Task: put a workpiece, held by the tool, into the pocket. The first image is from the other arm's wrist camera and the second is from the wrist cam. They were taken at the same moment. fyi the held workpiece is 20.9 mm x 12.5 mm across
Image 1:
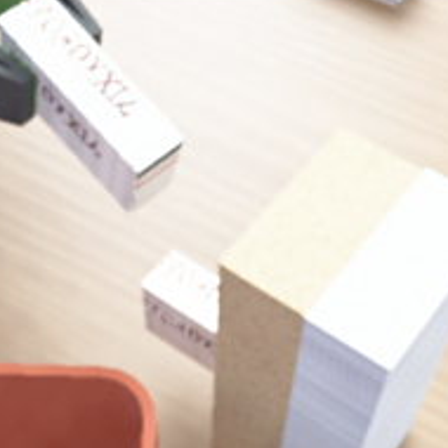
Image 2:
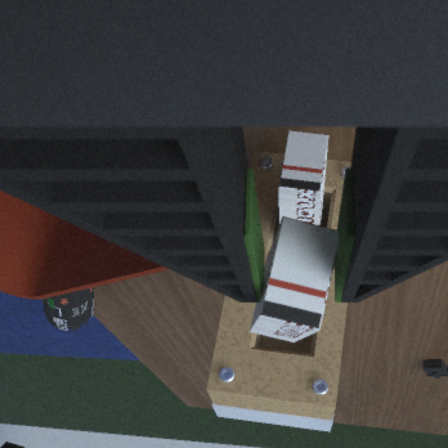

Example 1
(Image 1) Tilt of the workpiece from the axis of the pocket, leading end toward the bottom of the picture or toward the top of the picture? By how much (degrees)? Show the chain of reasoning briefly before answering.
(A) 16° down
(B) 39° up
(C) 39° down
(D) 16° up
Leading end at (156, 179)
30 mm back along its center line: (65, 80)
If it were straight, that would be at (50, 115)
The difference has a component of 36.9 px toward the top of the picture
At about 4.56 px/mm, that's 36.9 / 4.56 = 8.1 mm
Its rear end leans asin(8.1 / 30) = 16° that way, so its leading end points toward the bottom of the picture
=> A
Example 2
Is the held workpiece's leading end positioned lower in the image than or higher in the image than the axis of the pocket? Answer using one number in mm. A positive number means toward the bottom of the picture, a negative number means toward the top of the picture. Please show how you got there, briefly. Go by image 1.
Leading end at (156, 179), pocket at (275, 277)
Gap along the axis ≈ 31.3 mm
Pushed straight in, it lands at (277, 251)
Its miss has a component of 23.3 px toward the top of the picture
Scale that way ≈ 4.8 px/mm
Offset = 23.3 / 4.8 = 4.9 mm
=> -4.9
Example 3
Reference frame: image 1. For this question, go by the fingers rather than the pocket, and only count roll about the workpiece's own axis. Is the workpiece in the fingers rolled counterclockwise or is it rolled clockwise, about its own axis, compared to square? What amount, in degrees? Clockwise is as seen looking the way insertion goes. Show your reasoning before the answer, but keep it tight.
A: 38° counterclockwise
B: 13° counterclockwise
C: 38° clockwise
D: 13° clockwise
Across its leading end, its midline runs from (134, 195) to (177, 163)
Square in the fingers, that would run from (135, 192) to (176, 166)
So it's rolled about 13° clockwise
=> D
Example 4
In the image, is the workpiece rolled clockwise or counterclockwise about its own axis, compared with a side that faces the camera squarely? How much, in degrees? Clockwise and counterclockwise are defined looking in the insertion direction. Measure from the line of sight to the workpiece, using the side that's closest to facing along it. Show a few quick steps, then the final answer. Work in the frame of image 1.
Across its leading end, its midline runs from (134, 195) to (177, 163)
Square to the camera, that would run from (135, 199) to (177, 159)
So it's rolled about 23° counterclockwise
=> 23° counterclockwise
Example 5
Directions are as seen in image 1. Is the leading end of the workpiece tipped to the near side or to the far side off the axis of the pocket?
Far side
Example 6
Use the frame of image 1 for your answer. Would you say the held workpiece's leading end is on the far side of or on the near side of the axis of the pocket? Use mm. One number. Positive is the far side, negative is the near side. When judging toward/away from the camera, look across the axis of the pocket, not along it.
-9.0
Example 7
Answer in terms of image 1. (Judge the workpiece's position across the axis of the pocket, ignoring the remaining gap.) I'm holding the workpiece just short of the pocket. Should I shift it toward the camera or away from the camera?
I should shift it away from the camera.
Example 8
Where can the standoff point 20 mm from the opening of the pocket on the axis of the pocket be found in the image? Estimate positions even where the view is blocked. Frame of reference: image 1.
(200, 232)
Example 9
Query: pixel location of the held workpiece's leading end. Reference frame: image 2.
(280, 300)
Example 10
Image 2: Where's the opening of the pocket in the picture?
(288, 310)
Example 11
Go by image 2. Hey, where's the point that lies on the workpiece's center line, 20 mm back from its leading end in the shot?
(288, 290)
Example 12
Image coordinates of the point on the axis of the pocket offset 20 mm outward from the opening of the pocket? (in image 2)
(287, 284)
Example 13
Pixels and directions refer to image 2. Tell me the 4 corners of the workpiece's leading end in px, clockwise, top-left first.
(266, 258), (310, 269), (293, 342), (249, 332)
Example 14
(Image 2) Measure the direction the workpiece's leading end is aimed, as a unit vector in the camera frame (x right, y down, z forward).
[-0.13, 0.08, 0.99]
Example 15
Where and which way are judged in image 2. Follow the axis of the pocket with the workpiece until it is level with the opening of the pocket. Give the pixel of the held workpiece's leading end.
(281, 339)
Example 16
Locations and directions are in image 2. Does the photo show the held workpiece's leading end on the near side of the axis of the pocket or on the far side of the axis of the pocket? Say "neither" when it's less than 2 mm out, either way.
Near side
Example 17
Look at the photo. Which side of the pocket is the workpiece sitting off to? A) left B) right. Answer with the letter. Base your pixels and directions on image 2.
A
